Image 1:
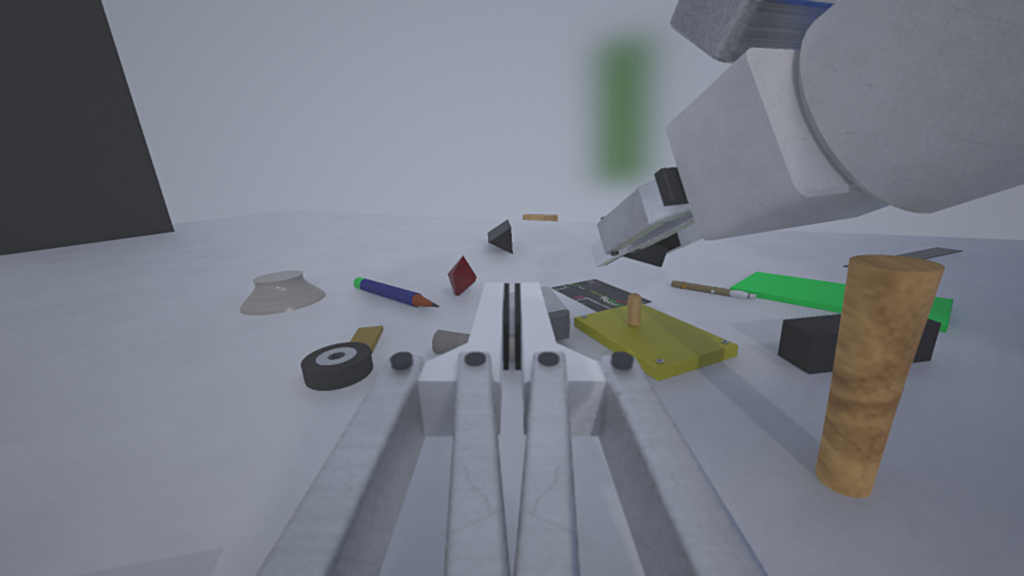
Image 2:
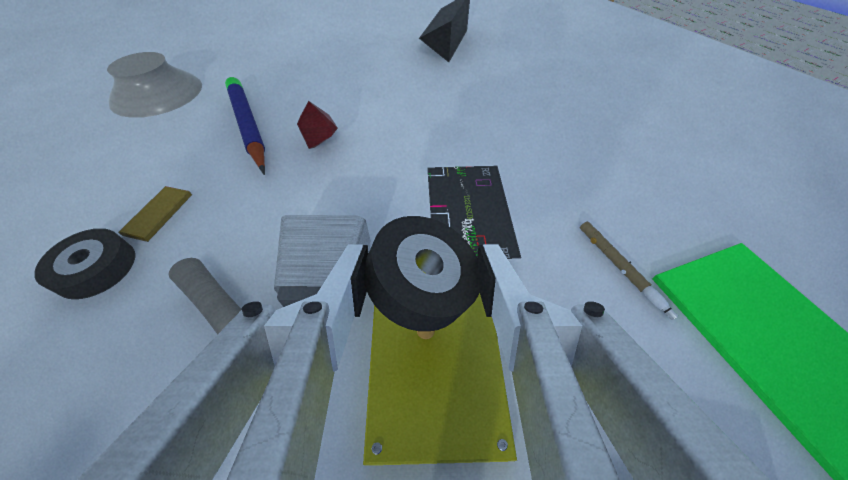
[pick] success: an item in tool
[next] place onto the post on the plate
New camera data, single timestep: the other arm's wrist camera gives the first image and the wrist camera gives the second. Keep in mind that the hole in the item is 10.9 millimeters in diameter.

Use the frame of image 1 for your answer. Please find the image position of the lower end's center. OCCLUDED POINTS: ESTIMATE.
(630,258)
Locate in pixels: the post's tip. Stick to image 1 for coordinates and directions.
(634,294)
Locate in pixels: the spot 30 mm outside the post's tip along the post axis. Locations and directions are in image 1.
(636,251)
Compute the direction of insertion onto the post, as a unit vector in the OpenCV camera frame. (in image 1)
[0.06, 0.95, 0.30]
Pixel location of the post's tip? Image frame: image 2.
(426,311)
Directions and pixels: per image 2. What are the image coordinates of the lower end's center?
(416,280)
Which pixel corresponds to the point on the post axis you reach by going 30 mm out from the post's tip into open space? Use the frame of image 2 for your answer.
(426,276)
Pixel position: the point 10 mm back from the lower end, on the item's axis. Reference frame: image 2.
(426,266)
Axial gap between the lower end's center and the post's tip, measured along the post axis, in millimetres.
25.5 mm
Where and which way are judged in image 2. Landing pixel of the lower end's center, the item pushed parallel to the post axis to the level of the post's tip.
(417,309)
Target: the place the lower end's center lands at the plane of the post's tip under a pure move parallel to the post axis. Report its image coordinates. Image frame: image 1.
(629,294)
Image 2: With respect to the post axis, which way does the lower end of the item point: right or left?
Left
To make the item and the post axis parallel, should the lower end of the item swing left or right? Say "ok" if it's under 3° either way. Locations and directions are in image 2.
Right
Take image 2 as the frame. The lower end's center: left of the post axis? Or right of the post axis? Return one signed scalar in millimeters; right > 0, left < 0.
-3.8
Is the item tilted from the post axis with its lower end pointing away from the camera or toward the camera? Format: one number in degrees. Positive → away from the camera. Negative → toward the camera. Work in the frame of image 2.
-1
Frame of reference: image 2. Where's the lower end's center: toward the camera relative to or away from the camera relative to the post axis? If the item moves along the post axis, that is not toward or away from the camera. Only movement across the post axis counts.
Away
